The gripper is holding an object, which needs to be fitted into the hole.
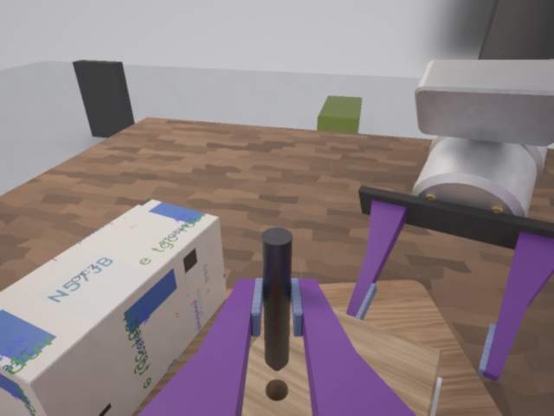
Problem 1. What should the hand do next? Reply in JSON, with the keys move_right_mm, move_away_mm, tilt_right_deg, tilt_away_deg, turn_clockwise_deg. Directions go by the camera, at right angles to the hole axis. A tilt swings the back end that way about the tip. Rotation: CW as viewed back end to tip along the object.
{"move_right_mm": 0.0, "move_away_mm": 0.0, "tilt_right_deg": 0, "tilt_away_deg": 0, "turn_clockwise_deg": 0}
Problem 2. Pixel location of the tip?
(276, 367)
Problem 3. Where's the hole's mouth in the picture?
(276, 389)
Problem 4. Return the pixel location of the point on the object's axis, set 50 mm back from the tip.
(277, 259)
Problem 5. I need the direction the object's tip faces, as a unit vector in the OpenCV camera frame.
[0.00, 0.86, 0.51]
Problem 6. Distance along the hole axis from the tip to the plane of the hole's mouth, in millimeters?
13.3 mm
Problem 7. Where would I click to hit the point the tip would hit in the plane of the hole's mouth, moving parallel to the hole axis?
(276, 389)
